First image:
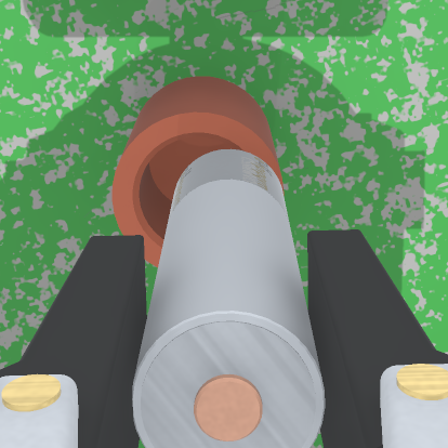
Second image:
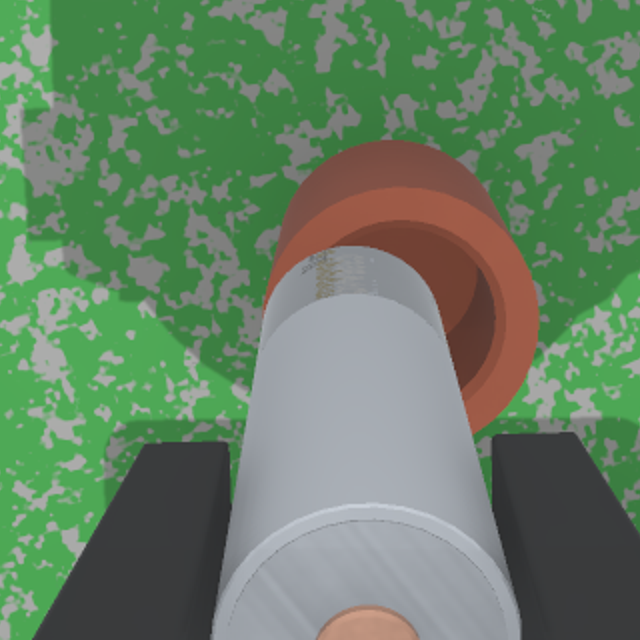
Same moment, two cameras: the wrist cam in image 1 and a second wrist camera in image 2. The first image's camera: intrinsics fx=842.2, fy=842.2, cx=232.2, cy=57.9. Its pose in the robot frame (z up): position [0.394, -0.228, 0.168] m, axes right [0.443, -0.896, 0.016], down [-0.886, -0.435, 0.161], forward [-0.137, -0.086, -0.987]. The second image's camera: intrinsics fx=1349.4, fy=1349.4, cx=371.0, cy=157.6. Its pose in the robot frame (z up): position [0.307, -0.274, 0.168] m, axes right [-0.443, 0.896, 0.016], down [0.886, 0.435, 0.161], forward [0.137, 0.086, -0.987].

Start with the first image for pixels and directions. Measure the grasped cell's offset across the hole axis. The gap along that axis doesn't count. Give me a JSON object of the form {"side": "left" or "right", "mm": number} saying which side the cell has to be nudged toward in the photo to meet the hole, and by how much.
{"side": "left", "mm": 6}
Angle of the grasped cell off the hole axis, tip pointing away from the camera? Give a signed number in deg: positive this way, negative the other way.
+1
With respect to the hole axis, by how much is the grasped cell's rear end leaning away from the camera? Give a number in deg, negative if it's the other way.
-1
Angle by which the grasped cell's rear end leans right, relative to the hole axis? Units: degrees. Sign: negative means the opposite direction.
-1
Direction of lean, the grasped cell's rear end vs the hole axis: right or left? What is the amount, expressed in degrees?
Left, 1°
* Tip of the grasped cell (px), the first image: [228, 202]
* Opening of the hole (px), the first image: [198, 196]
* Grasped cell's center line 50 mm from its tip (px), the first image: [228, 320]
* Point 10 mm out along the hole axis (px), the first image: [196, 213]
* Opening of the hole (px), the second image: [401, 323]
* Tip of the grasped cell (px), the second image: [351, 331]
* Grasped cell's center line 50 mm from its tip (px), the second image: [361, 520]
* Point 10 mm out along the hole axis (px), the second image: [404, 348]
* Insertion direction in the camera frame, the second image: [-0.02, -0.16, 0.99]
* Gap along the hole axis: 4 mm
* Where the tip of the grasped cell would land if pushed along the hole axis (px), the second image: [351, 322]
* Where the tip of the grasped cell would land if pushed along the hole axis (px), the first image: [228, 196]
